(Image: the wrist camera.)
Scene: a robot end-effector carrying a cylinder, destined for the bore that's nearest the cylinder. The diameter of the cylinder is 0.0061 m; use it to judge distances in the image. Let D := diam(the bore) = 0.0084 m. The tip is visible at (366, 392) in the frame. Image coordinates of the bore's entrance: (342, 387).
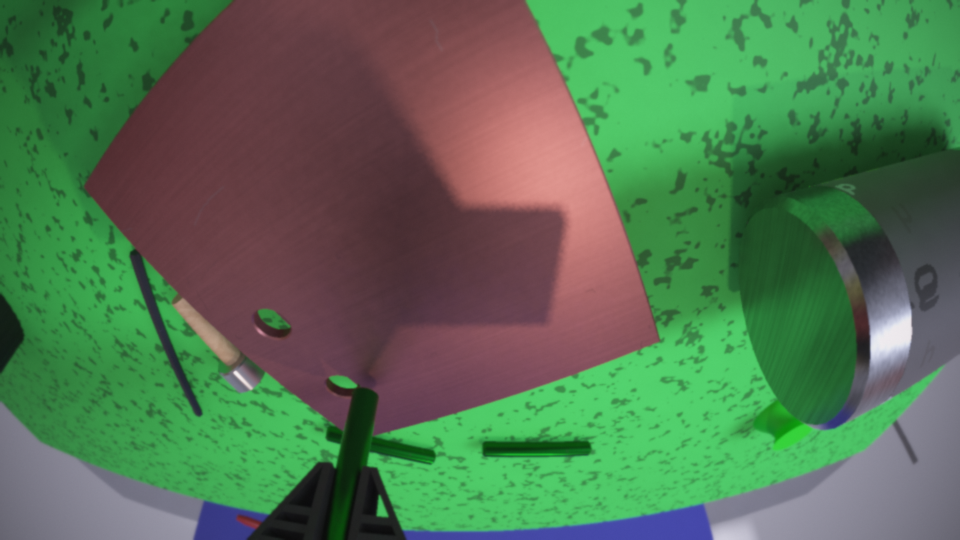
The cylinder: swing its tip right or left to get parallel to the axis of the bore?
Left
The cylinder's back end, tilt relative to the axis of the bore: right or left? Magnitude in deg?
Left, 2 degrees
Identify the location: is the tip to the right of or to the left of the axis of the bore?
Right
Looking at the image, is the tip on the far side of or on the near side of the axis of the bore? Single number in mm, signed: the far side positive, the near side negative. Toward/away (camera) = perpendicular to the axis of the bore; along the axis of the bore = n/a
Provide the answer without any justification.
-3.4
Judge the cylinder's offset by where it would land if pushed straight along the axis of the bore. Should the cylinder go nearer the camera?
No
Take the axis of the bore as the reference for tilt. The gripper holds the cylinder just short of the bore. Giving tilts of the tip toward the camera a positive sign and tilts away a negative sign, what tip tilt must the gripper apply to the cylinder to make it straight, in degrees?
+2°
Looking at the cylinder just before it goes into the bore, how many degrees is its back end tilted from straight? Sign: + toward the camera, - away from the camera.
+2°
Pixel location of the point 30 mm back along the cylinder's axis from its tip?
(342, 517)
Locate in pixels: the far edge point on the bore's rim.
(341, 397)
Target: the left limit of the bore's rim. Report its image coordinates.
(325, 383)
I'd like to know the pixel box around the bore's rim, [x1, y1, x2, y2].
[325, 376, 360, 397]
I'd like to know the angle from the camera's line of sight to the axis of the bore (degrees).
56 degrees
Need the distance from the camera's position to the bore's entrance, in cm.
10.0 cm
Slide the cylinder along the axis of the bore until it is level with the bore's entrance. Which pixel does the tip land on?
(367, 385)
